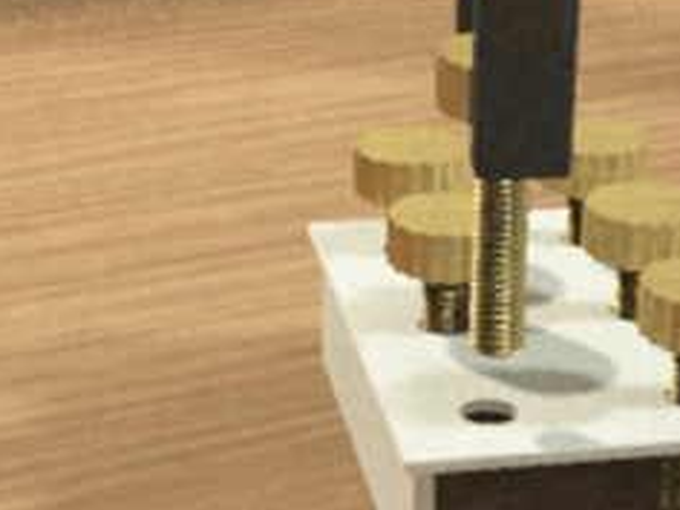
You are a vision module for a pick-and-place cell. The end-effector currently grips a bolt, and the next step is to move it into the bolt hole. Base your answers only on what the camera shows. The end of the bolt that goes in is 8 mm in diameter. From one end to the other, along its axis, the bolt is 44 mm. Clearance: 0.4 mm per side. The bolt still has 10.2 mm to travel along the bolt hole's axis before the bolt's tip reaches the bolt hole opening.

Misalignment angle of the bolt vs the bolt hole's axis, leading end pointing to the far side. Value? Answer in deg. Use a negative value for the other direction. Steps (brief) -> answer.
Leading end at (497, 347)
20 mm back along its center line: (501, 218)
If it were straight, that would be at (501, 218)
The difference has a component of 0.0 px to the far side
At about 2.63 px/mm, that's 0.0 / 2.63 = 0.0 mm
Its back end leans asin(0.0 / 20) = 0° that way
Answer: 0
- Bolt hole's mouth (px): (488, 411)
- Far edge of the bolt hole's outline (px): (489, 398)
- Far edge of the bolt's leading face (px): (497, 336)
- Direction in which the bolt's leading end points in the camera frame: [-0.03, 0.89, 0.46]
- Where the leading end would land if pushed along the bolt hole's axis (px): (494, 411)
